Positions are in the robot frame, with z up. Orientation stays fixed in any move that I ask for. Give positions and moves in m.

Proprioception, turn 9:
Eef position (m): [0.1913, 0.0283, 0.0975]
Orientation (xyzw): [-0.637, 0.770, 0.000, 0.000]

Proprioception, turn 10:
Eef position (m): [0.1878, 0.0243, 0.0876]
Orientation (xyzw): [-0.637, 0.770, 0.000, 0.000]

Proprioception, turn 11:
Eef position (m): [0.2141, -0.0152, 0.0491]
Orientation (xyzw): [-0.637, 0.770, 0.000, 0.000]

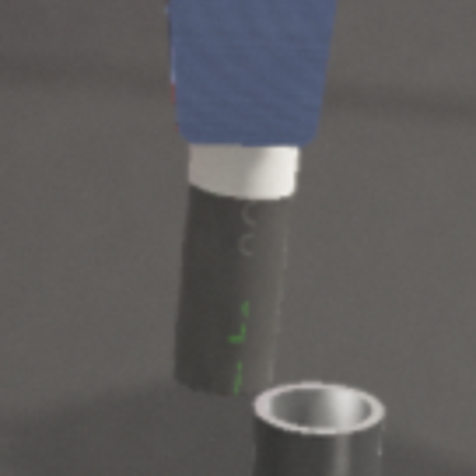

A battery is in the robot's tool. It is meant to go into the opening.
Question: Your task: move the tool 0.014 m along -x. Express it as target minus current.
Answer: [-0.0140, 0.0000, 0.0000]
